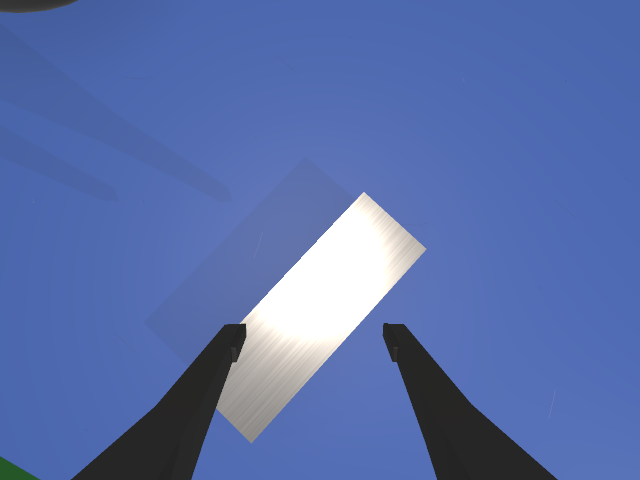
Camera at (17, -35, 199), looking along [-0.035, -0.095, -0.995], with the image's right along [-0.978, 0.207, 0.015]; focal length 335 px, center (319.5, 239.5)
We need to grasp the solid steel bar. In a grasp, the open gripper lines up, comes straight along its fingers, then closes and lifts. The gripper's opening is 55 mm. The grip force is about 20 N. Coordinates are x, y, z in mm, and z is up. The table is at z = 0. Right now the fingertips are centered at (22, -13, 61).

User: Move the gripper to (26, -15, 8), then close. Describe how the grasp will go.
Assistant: A finger hits the solid steel bar on the way in.

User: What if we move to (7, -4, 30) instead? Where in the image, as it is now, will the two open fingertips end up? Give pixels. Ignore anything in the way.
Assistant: (292, 330) and (403, 330)

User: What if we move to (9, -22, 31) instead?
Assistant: (280, 296) and (391, 296)
